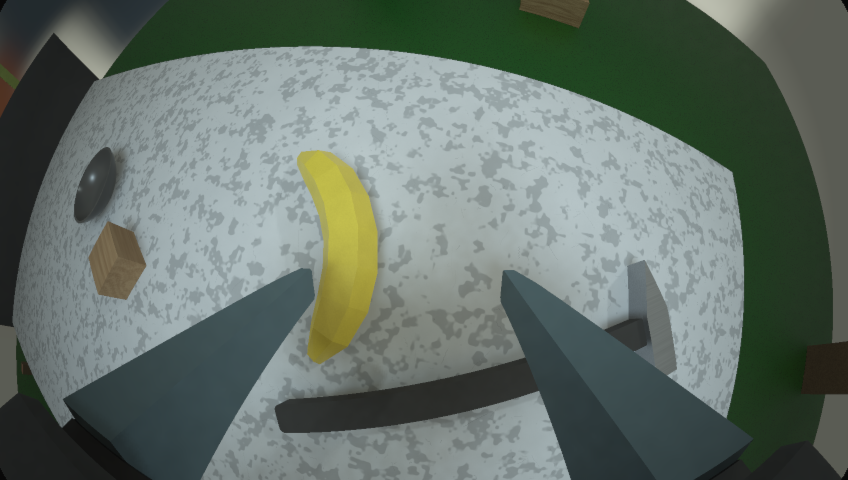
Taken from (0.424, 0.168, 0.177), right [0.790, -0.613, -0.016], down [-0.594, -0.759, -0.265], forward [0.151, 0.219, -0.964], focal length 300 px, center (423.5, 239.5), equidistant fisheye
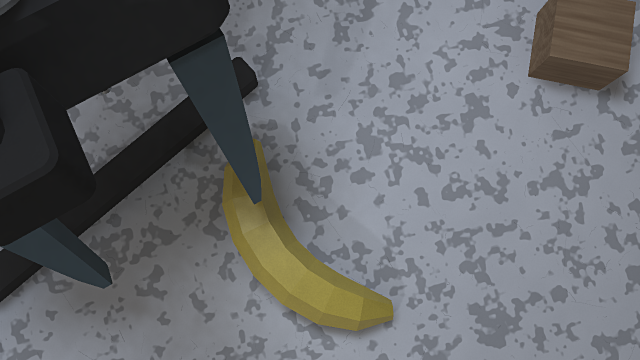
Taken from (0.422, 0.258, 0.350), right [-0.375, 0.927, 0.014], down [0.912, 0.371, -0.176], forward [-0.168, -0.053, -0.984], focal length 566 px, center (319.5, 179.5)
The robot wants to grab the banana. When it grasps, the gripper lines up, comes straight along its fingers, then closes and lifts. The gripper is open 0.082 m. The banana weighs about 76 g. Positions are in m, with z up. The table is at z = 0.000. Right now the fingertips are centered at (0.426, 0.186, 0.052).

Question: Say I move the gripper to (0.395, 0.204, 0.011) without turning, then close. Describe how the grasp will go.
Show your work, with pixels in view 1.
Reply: Open fingertips: (285, 296) and (421, 301)
Their height above the table: 0.011 m
Way in: clear.
The fingers overlap it by 0.020 m from their tips.
Width at the pads: 0.034 m
Once gripped, the pads press on it about 10° from head-on.
Weight: about 76 g
Center of mass: (337, 239)
The pads can hold that.
Answer: It's held firmly, and lifts cleanly.

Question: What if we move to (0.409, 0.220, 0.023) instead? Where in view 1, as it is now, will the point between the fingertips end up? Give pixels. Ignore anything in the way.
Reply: (347, 260)

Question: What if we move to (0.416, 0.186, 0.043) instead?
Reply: (389, 300)
